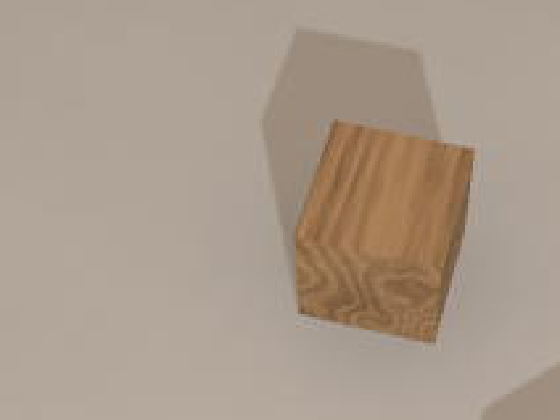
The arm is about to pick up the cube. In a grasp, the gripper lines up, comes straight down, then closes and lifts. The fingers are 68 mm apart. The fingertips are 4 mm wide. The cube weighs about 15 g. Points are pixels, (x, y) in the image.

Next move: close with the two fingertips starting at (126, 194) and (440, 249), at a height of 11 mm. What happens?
A finger hits the cube on the way in.
